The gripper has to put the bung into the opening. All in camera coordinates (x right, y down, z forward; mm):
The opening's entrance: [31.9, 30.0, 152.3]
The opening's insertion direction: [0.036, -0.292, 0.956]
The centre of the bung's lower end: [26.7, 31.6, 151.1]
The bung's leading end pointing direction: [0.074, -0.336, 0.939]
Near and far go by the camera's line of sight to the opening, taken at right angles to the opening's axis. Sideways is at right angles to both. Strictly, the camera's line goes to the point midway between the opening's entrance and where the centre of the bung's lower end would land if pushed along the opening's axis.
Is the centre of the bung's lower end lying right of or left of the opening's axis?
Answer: Left

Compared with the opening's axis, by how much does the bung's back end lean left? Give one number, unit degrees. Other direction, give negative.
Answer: +3

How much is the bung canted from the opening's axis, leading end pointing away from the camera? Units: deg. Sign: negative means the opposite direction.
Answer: -2
